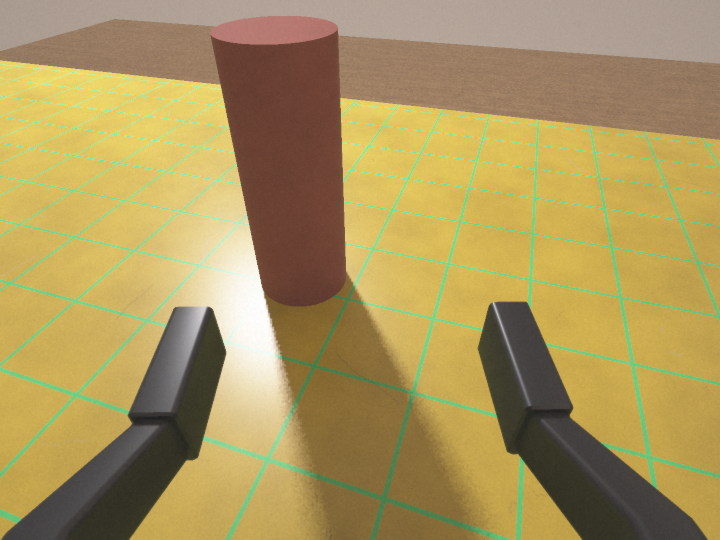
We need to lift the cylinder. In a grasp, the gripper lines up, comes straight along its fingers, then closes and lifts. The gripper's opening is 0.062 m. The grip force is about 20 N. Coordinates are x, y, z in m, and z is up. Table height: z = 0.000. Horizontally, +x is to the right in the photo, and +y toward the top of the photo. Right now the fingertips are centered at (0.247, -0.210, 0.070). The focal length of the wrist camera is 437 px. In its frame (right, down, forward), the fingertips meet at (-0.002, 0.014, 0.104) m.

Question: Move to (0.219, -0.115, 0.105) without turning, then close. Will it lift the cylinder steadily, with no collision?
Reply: Yes.

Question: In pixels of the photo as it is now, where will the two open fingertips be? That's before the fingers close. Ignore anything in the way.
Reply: (186, 61) and (362, 59)
